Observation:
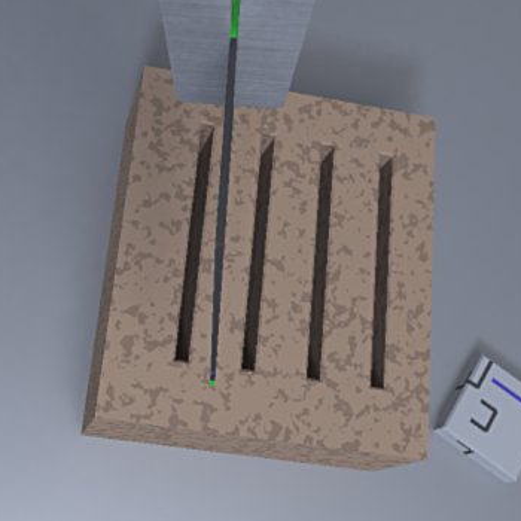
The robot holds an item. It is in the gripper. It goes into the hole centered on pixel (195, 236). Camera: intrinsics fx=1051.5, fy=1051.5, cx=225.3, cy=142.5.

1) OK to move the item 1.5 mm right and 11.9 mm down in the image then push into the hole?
Not yet. That move goes the wrong way. Tilt the item's back end 11° right, pivoting on its lower end. Move the item 1.5 mm right and 11.9 mm up in the image. Then push it straight in.
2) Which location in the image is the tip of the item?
[222, 242]
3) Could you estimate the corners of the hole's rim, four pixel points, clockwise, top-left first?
[202, 122], [215, 124], [189, 361], [174, 359]
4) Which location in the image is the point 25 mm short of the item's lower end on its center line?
[224, 198]
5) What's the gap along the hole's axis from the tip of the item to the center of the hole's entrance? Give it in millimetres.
36.7 mm
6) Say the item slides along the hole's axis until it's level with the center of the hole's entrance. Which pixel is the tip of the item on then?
[188, 287]
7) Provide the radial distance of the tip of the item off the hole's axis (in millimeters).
12.0
